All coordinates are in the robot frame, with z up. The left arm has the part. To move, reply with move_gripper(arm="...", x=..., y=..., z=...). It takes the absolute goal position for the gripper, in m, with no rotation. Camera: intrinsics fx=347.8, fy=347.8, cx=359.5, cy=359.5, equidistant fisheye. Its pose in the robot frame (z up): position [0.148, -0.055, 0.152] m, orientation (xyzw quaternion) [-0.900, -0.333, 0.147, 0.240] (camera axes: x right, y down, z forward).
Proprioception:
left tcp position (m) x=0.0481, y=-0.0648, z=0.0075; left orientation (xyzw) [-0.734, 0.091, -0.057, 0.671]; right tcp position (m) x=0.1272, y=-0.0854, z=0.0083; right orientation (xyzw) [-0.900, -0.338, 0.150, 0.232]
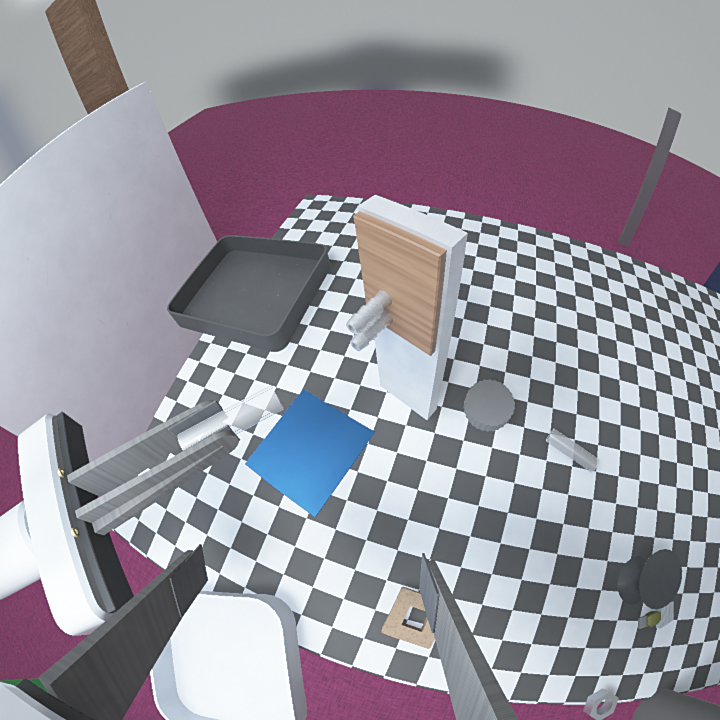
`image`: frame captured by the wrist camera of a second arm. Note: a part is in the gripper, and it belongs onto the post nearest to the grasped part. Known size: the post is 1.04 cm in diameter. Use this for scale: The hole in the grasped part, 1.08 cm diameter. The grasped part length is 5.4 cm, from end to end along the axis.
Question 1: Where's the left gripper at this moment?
x=0.0481, y=-0.0648, z=0.0075
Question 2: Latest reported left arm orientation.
[-0.734, 0.091, -0.057, 0.671]
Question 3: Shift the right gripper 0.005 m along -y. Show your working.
Now at x=0.1272, y=-0.0854, z=0.0083
Move by x=0.0000, y=-0.0050, z=0.0000
x: 0.1272 + 0.0000 = 0.1272
y: -0.0854 - 0.0050 = -0.0904
z: 0.0083 + 0.0000 = 0.0083
Answer: move_gripper(arm="right", x=0.1272, y=-0.0904, z=0.0083)
